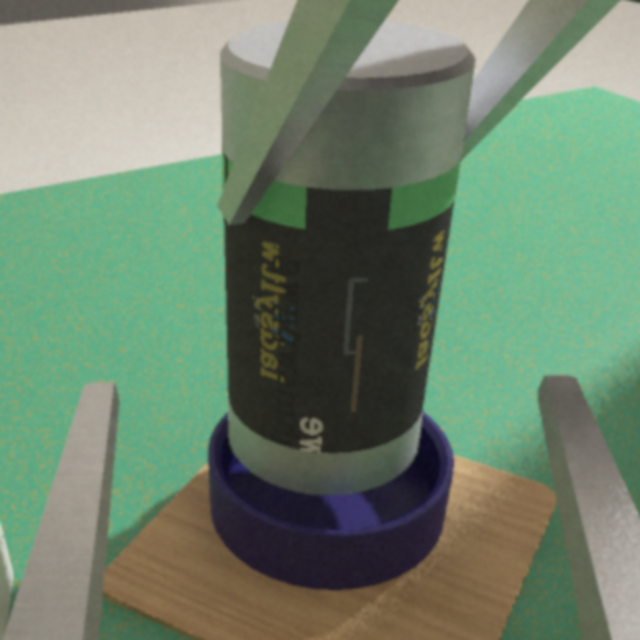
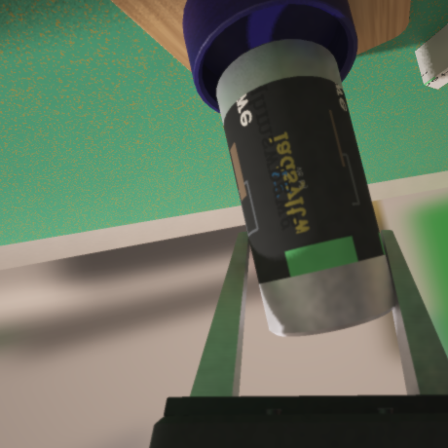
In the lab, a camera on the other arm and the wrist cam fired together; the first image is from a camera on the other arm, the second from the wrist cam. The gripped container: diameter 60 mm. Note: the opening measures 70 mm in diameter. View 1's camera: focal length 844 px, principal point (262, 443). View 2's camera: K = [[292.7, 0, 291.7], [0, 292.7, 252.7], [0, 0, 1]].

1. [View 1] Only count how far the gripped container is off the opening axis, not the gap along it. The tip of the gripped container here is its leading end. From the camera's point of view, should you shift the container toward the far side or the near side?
The near side
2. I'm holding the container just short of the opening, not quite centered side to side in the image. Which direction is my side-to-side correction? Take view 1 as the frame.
Rightward.
